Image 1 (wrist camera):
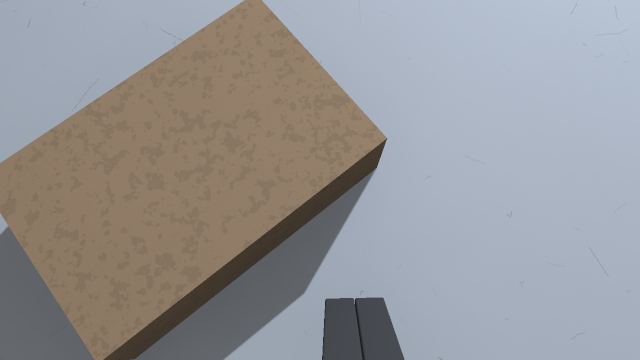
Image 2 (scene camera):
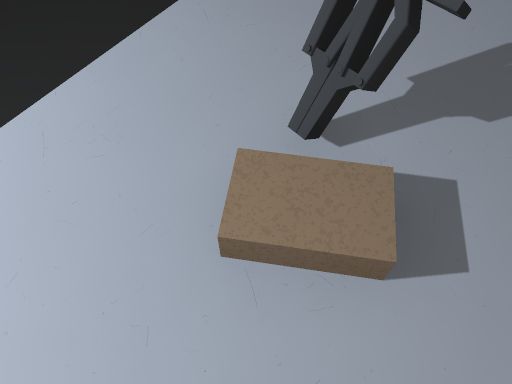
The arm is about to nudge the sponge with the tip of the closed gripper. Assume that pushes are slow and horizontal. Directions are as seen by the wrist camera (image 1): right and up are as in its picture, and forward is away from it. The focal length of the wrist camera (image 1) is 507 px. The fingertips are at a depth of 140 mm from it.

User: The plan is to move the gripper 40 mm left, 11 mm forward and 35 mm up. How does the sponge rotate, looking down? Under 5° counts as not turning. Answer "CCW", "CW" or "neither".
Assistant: neither
